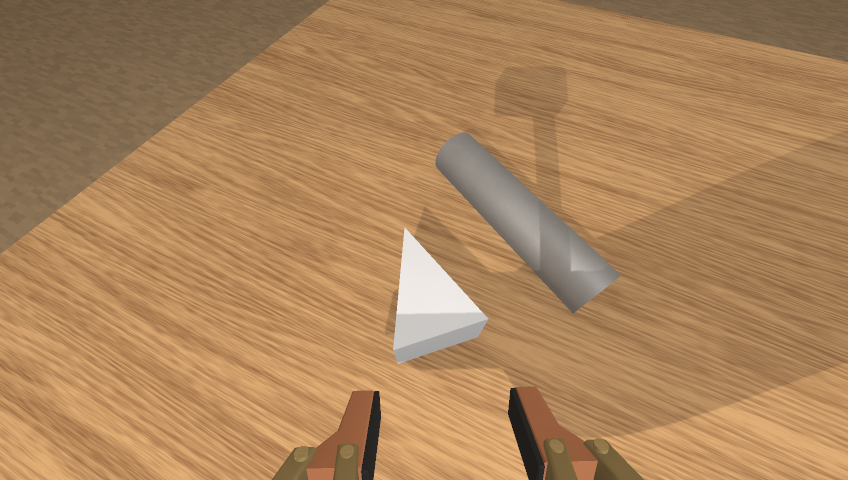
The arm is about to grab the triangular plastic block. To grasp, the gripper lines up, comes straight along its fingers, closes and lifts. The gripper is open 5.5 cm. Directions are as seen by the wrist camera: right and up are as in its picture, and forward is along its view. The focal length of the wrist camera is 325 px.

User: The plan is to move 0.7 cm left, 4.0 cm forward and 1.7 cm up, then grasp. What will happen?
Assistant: It slips out of the fingers as they lift.
